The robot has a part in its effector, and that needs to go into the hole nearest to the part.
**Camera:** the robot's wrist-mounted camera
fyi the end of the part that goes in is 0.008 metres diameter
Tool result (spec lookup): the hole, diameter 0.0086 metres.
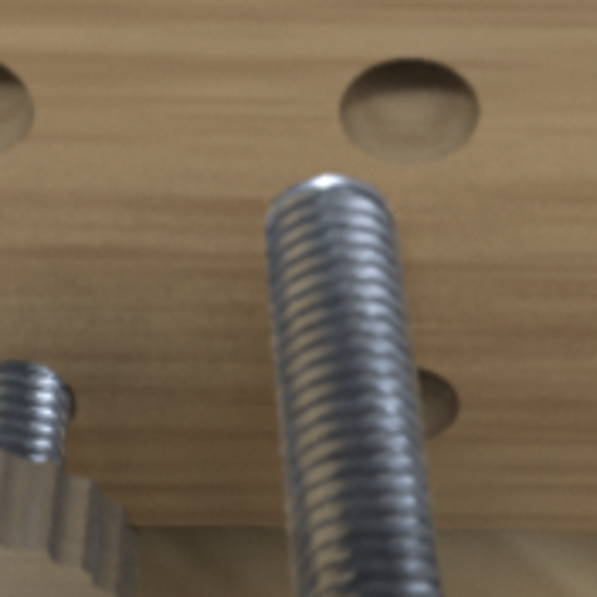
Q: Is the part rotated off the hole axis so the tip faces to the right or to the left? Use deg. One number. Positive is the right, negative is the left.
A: -5
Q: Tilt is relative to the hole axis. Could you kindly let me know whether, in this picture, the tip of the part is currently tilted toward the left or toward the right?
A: The tip is tilted toward the left.
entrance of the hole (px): (409, 112)
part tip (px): (329, 222)
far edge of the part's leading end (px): (330, 269)
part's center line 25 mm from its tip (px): (365, 556)
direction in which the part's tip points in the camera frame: [-0.09, -0.81, 0.57]
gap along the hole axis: 9.4 mm
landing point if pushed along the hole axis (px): (332, 112)
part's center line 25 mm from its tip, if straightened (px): (322, 563)
